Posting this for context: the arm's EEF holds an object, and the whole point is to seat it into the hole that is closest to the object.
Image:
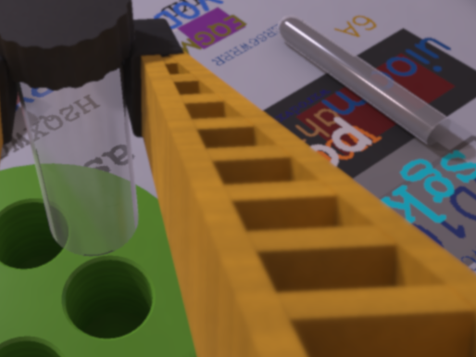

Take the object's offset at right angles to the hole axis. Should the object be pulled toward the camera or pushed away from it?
pulled
